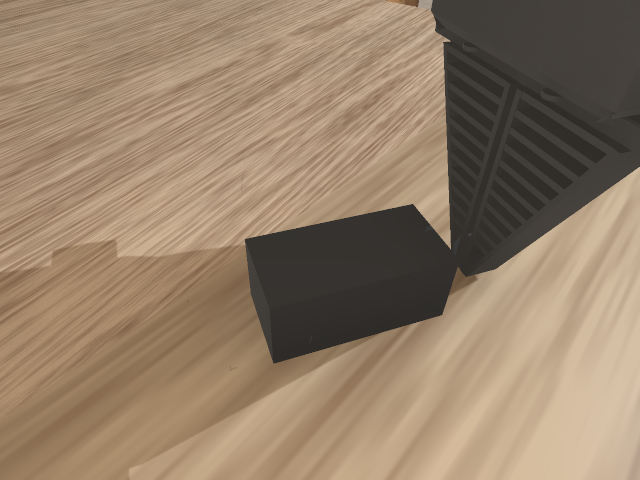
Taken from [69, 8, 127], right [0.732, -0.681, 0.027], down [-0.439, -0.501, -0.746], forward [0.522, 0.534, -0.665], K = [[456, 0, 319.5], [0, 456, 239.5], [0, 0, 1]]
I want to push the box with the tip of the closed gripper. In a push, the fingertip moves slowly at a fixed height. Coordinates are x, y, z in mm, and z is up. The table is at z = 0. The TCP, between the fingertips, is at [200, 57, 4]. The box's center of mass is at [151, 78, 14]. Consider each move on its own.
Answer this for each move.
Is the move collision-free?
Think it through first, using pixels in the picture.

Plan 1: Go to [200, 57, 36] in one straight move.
Path of the gripper's tip: [473, 264] to [496, 197]
Height above the table: 4 mm to 36 mm
Nothing is in the way.
Answer: Yes.

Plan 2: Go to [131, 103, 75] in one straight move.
Path of the gripper's tip: [473, 264] to [239, 100]
Height above the table: 4 mm to 75 mm
After 21 mm, a finger hits the box at [435, 231].
Answer: No.
